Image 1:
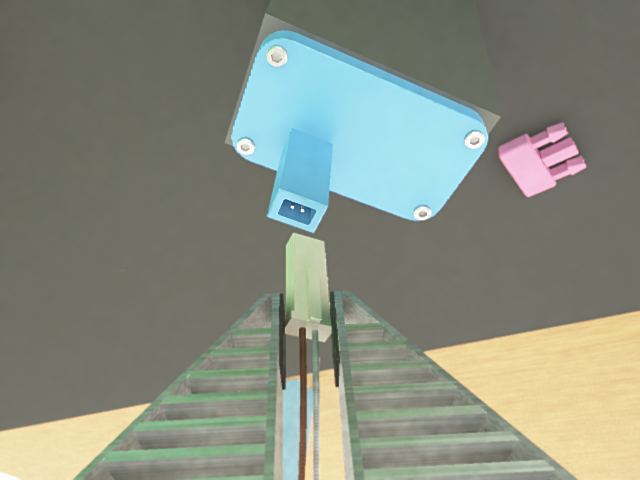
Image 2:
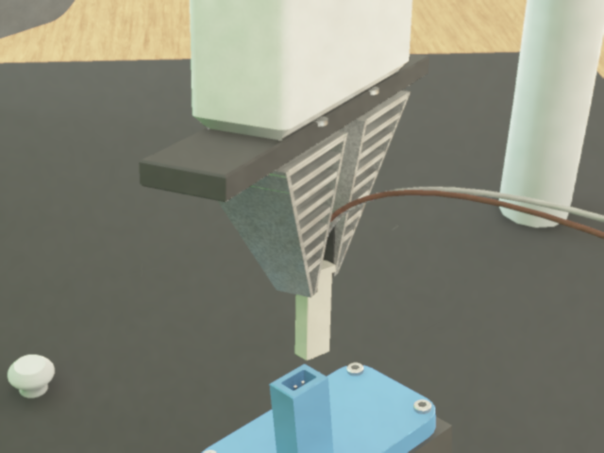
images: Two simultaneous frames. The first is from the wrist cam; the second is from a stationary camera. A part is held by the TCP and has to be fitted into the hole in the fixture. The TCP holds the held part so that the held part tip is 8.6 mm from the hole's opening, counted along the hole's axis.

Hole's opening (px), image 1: [297, 212]
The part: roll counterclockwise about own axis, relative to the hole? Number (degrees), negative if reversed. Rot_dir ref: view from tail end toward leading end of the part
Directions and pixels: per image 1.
-2
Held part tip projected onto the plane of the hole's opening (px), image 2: [314, 377]
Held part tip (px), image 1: [305, 243]
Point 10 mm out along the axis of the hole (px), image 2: [296, 351]
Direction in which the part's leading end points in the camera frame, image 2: [-0.02, 0.92, 0.38]
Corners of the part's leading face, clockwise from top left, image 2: [294, 353], [317, 344], [329, 351], [306, 361]
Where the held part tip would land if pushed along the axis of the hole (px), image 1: [307, 222]
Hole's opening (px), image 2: [298, 380]
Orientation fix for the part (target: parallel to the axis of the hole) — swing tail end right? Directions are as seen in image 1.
No
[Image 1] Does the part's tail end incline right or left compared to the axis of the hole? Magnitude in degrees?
Right, 7°
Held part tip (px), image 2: [312, 352]
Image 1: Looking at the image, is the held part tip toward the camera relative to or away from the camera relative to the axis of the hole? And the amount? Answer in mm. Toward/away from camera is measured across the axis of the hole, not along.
Away, 3.2 mm
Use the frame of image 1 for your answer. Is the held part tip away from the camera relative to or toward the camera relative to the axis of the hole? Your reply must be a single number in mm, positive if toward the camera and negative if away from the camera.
-3.2
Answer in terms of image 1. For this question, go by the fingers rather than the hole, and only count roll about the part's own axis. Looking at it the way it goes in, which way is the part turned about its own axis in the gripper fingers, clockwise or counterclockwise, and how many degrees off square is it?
24° clockwise
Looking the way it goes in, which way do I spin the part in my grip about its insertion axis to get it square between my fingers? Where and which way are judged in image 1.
Counterclockwise
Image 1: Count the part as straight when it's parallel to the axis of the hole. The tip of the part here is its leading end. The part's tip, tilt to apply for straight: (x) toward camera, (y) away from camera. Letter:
y
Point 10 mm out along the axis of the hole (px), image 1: [293, 236]
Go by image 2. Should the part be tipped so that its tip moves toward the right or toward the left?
Its tip should move toward the right.
